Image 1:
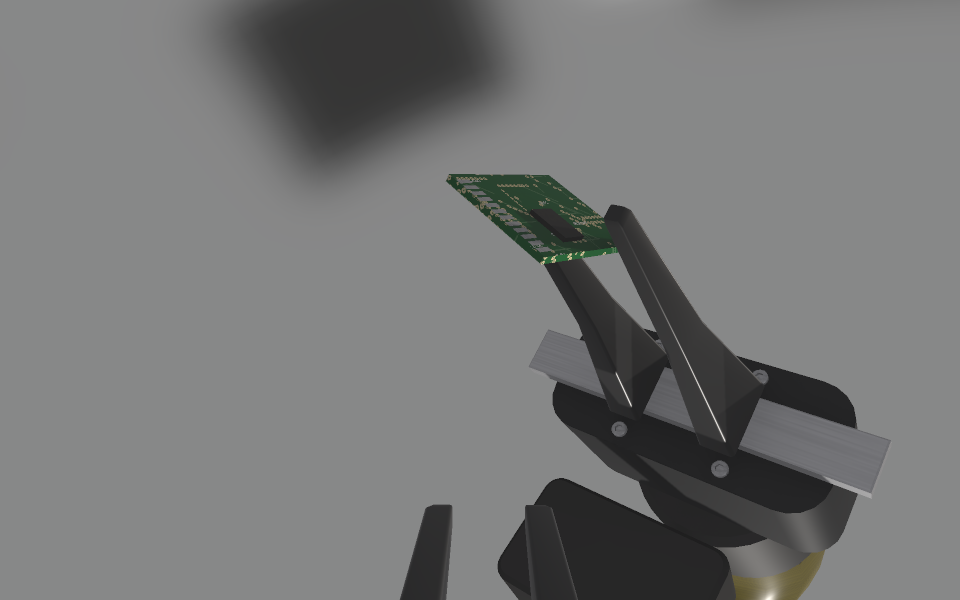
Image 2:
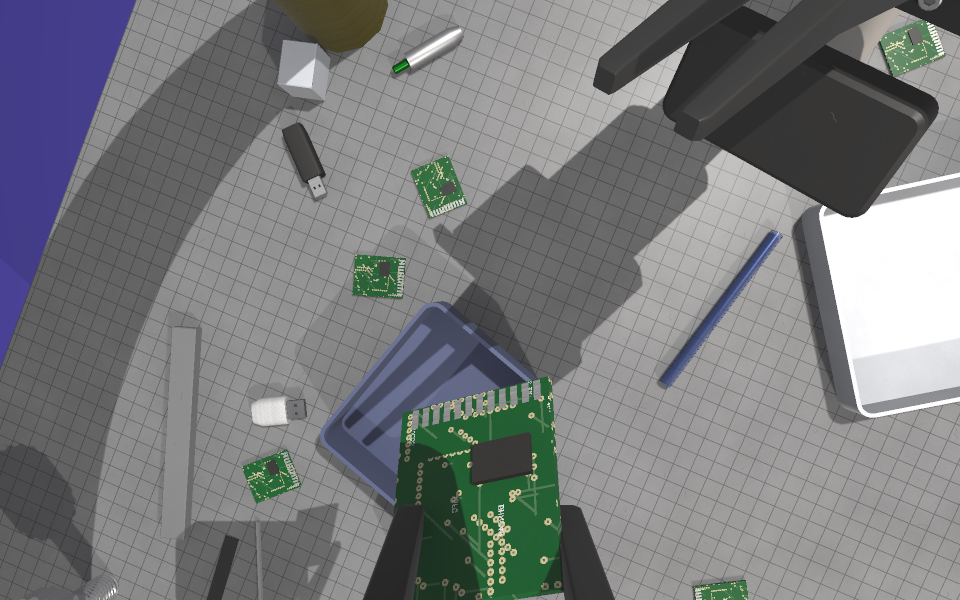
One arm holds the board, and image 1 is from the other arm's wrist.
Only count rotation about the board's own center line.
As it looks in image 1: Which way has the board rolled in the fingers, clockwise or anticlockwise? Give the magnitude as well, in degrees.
Clockwise, 25°
